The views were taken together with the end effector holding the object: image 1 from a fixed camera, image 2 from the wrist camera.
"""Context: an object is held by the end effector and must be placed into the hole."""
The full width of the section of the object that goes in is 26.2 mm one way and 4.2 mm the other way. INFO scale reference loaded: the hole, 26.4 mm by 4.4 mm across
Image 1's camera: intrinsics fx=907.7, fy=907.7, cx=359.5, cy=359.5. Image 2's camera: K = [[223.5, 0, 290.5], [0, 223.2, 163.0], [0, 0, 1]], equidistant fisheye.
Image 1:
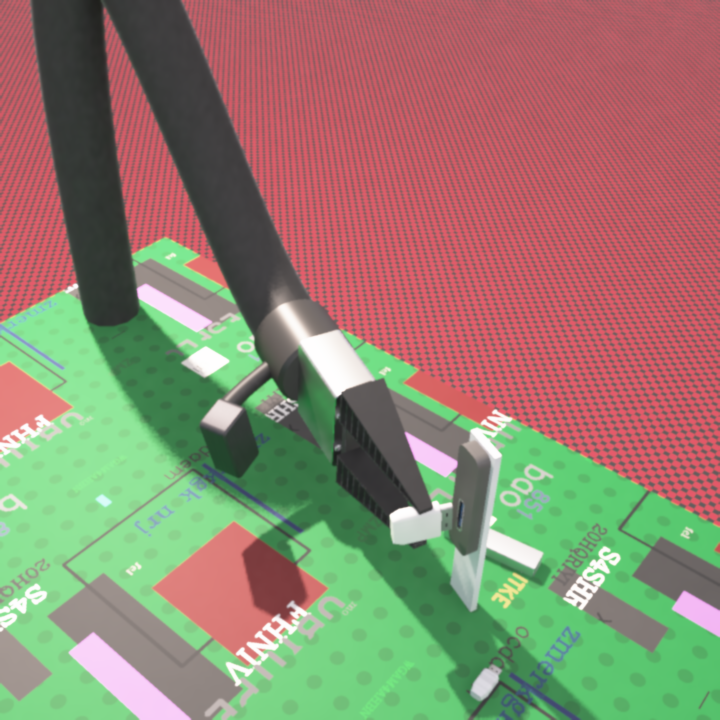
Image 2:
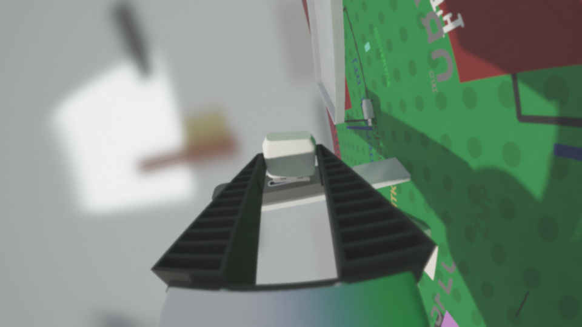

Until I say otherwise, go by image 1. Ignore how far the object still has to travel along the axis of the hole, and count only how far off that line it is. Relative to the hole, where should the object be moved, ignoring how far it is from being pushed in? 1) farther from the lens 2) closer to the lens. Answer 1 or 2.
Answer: 2
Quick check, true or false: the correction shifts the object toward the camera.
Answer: True
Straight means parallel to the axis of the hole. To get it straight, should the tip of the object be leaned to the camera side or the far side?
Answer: Lean it 13° to the far side.
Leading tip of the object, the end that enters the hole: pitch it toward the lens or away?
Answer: Away
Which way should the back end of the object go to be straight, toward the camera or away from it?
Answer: Toward the camera, by 13°.
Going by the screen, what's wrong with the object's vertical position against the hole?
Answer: It's high
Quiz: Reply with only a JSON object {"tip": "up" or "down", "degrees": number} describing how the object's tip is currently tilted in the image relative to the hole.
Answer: {"tip": "down", "degrees": 9}
